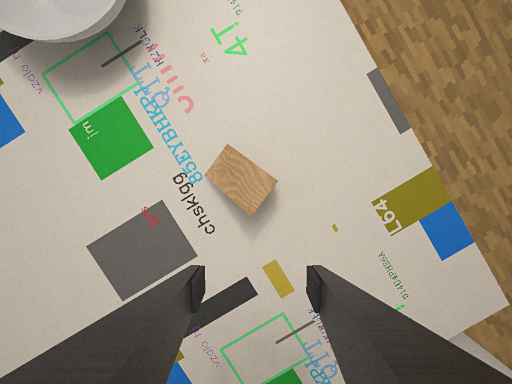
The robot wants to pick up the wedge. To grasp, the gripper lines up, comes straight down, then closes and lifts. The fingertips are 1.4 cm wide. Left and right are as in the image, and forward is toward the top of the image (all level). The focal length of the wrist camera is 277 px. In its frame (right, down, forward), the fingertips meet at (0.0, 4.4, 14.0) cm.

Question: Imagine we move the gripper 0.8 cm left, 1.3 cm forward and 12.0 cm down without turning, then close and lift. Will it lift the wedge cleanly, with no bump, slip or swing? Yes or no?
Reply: No

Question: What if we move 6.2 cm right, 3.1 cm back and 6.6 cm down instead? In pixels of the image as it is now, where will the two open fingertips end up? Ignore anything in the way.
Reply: (304, 284) and (372, 284)

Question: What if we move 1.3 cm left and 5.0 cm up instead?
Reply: (137, 338) and (293, 338)
